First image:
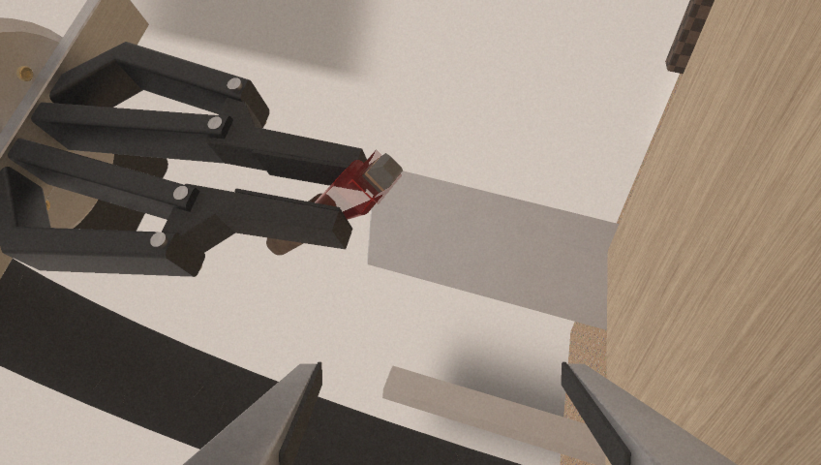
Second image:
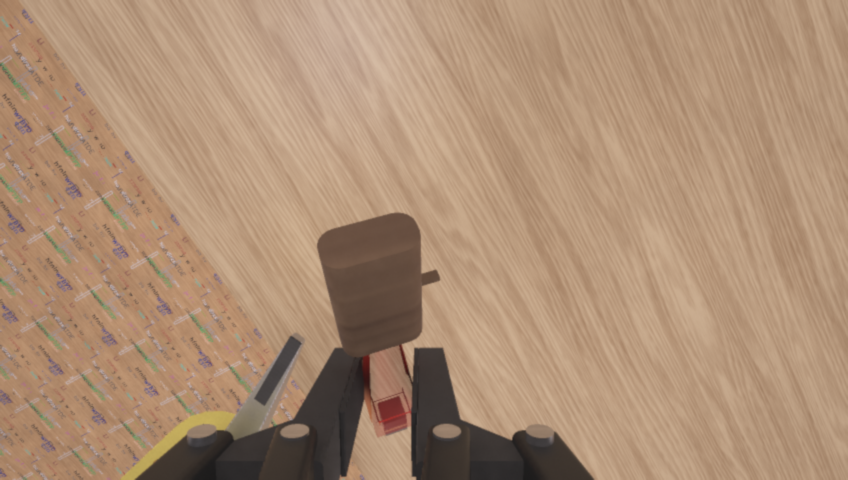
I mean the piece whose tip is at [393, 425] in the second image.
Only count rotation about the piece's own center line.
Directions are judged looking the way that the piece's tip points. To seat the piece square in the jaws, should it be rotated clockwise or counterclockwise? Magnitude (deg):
19° clockwise
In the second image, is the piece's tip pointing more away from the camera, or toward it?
away
